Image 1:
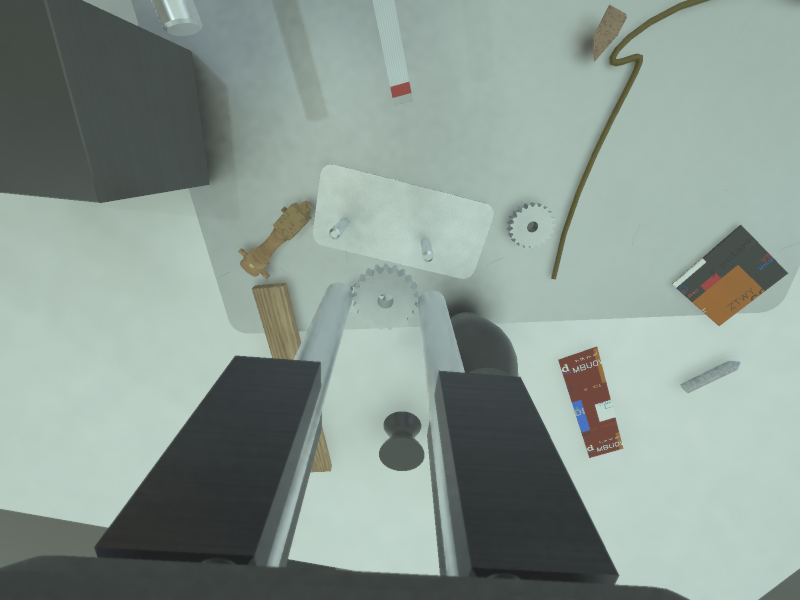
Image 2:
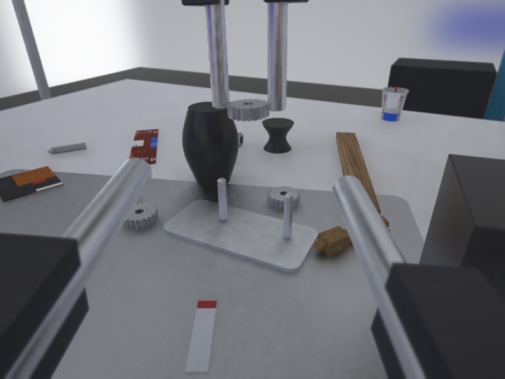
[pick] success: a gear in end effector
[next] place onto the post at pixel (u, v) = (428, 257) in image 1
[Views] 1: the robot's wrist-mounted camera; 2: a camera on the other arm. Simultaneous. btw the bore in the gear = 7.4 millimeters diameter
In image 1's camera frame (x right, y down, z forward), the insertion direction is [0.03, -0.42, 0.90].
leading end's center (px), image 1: x=385, y=293
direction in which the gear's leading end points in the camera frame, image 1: [0.00, -0.44, 0.90]
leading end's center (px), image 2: x=248, y=115
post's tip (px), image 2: x=221, y=178
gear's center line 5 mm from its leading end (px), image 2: x=248, y=108
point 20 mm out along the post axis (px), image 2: x=219, y=155
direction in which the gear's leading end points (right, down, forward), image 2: [0.03, 0.89, 0.46]
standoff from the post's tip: 52.3 mm
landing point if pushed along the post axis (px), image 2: x=249, y=179
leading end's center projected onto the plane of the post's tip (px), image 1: x=390, y=261
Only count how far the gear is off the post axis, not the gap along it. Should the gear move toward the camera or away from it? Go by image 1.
toward
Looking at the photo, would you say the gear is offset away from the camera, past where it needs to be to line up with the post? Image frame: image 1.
Yes
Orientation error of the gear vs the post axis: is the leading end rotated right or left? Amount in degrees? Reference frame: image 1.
2 deg left
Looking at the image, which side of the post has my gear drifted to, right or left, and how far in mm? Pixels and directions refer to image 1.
Left, 23.0 mm
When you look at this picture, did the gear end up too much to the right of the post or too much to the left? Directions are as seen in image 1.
left
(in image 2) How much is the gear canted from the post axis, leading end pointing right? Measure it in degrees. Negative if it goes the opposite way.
+1
